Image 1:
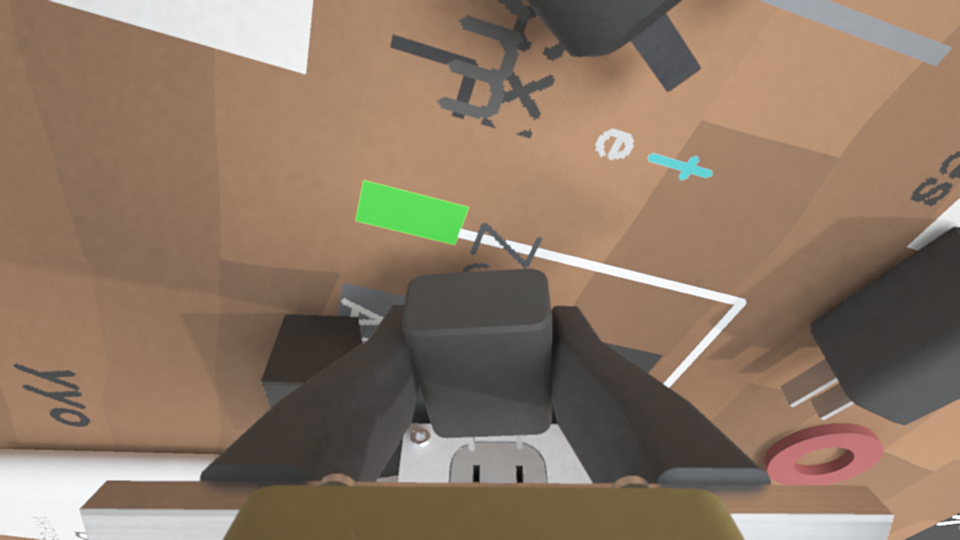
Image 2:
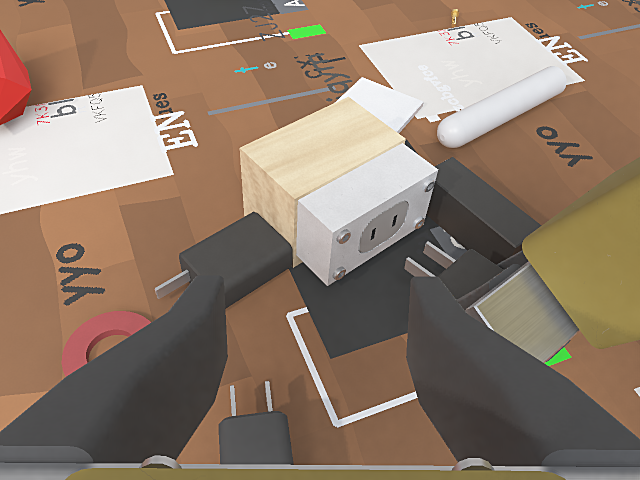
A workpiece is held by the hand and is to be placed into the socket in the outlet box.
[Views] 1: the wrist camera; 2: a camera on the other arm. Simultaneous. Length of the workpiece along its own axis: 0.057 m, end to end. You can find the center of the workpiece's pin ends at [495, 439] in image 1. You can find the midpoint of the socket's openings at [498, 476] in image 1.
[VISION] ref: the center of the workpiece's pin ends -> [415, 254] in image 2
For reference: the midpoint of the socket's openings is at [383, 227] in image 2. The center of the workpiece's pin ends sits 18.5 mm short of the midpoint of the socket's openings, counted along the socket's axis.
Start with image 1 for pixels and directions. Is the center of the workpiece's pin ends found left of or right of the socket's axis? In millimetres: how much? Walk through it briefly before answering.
Tip at [495, 439], socket at [498, 476]
Gap along the axis ≈ 18.5 mm
Pushed straight in, it lands at [494, 472]
Its miss has a component of 3.2 px left
Scale that way ≈ 3.41 px/mm
Offset = 3.2 / 3.41 = 0.9 mm
Answer: left, 0.9 mm
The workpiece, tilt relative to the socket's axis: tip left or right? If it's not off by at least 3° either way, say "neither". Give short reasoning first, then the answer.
Tip at [495, 439]
50 mm back along its center line: [479, 321]
If it were straight, that would be at [499, 314]
The difference has a component of 20.0 px left
At about 4.78 px/mm, that's 20.0 / 4.78 = 4.2 mm
Its tail end leans asin(4.2 / 50) = 5° that way, so its tip points right
Answer: right
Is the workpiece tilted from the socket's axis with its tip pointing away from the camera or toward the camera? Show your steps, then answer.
Tip at [495, 439]
50 mm back along its center line: [479, 321]
If it were straight, that would be at [499, 314]
The difference has a component of 7.5 px toward the camera
At about 3.55 px/mm, that's 7.5 / 3.55 = 2.1 mm
Its tail end leans asin(2.1 / 50) = 2° that way, so its tip points away from the camera
Answer: away
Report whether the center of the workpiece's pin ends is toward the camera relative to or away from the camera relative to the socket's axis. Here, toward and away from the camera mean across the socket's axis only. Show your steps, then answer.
Image 1: tip at [495, 439], socket at [498, 476]
Image 2: tip at [415, 254], socket at [383, 227]
Let g be the gap along the axis, d the offset away from image 1's camera, and s the offset to the right in image 1
s ≈ -0.9 mm
In image 1 it looks 9.3 mm out along the axis: 0.45 g + 0.89 d + 0.01 s = 9.3
In image 2 it looks 17.4 mm out along the axis: 0.91 g + 0.33 d - 0.26 s = 17.4
Solving: g = 18.5 mm, d = 1.1 mm
Answer: away
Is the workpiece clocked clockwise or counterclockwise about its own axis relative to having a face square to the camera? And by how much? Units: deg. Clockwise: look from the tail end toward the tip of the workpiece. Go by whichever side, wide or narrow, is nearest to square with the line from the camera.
clockwise, 7°
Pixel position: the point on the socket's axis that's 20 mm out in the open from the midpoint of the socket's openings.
[499, 440]
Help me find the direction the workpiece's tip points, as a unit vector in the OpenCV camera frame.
[0.09, 0.71, 0.70]
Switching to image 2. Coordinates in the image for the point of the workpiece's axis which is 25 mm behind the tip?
[464, 289]
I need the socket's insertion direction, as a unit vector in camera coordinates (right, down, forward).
[-0.63, -0.60, 0.49]
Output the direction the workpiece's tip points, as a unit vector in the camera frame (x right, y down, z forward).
[-0.70, -0.54, 0.48]
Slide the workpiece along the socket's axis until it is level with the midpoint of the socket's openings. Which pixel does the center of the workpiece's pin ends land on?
[385, 228]
